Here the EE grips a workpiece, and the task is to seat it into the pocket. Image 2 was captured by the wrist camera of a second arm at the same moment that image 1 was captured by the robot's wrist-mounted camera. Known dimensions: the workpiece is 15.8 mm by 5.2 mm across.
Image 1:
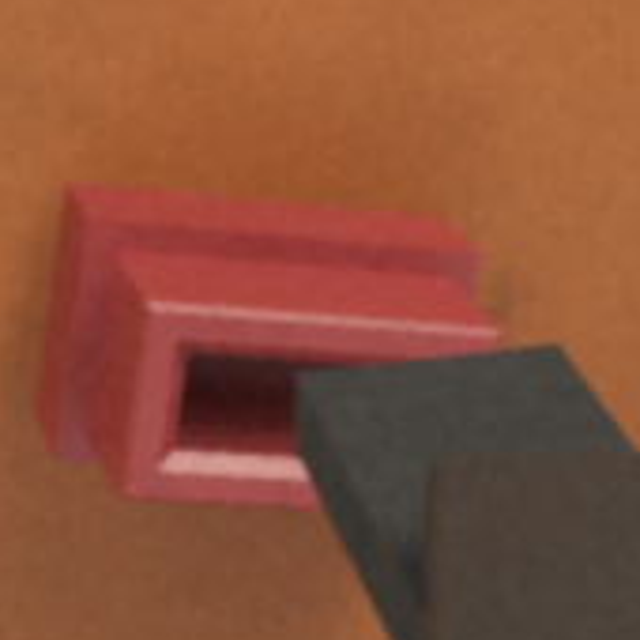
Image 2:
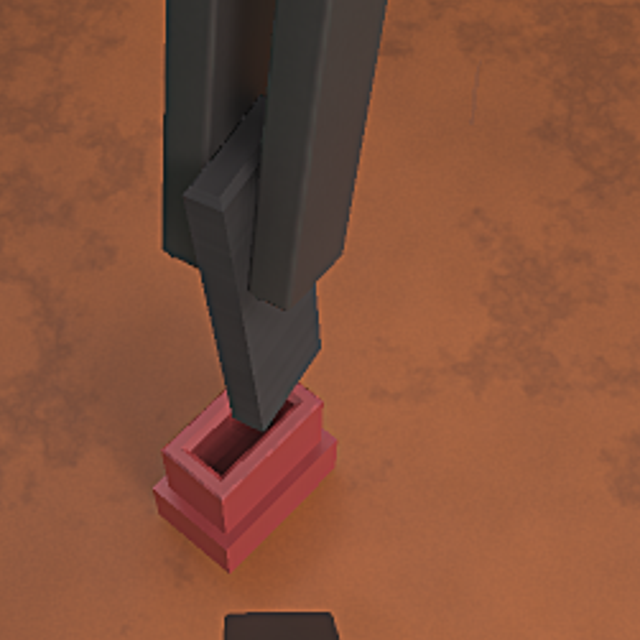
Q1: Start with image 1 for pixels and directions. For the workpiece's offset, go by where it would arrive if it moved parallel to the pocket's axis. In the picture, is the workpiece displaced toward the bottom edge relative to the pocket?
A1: No

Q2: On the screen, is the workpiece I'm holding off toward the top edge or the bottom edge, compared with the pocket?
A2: top

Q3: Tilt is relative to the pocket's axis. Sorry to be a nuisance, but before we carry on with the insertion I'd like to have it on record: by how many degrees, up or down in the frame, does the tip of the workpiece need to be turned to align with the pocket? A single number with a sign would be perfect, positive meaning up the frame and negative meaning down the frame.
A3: -6.1°

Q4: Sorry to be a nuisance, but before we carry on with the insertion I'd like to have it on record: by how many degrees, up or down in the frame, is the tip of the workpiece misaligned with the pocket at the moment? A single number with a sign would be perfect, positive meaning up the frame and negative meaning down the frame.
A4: +6.1°

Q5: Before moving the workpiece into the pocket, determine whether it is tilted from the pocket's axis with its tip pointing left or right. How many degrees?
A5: Right, 0.5°

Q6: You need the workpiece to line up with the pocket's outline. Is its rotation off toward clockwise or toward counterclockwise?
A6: It's off toward counterclockwise.

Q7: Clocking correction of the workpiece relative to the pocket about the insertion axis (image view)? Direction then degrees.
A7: CW 11.3 deg

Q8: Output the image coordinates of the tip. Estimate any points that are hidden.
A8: (424, 392)

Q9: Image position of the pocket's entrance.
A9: (313, 415)

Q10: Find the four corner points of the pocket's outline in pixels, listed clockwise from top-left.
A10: (190, 356), (448, 375), (432, 472), (176, 456)

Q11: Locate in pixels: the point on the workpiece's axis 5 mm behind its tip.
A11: (446, 427)

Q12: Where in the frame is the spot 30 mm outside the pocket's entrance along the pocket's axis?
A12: (435, 583)

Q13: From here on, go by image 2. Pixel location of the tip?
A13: (277, 386)

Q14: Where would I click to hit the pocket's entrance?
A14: (242, 424)

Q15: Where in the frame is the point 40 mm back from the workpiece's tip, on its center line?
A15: (244, 166)

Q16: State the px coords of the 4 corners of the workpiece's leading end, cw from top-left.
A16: (293, 345), (313, 354), (262, 429), (241, 419)

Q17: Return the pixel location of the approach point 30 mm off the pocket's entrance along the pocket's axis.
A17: (234, 310)

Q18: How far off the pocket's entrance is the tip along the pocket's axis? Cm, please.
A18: 2.08 cm

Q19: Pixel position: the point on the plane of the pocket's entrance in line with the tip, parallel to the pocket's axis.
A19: (278, 457)

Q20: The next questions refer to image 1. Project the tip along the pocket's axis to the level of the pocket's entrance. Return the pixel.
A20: (340, 293)

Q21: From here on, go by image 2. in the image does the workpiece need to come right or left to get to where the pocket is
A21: left

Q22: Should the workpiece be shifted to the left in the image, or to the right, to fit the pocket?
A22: It should be shifted to the left.
